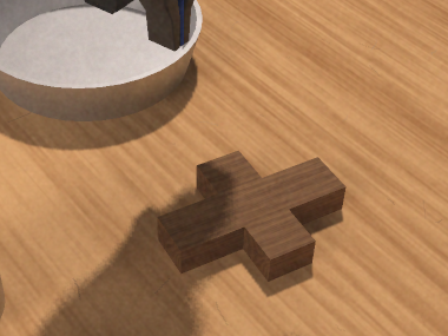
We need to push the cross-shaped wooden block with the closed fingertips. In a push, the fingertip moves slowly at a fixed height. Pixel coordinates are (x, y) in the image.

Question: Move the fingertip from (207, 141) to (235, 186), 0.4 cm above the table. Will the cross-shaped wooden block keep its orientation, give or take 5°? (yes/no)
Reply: yes

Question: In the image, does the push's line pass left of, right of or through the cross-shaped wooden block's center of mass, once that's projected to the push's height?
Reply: Through it

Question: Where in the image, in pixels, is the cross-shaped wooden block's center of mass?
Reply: (252, 212)
